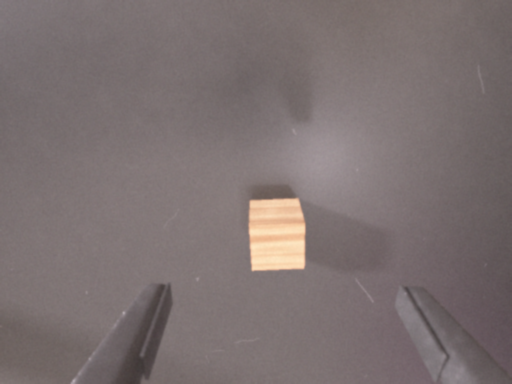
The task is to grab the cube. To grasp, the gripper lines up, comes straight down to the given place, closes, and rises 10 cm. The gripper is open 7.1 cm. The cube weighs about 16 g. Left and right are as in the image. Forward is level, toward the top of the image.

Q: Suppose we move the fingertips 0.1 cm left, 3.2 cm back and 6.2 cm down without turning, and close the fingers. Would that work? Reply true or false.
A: false

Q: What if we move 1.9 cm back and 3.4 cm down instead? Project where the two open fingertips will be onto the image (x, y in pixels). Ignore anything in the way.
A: (195, 271) and (359, 273)
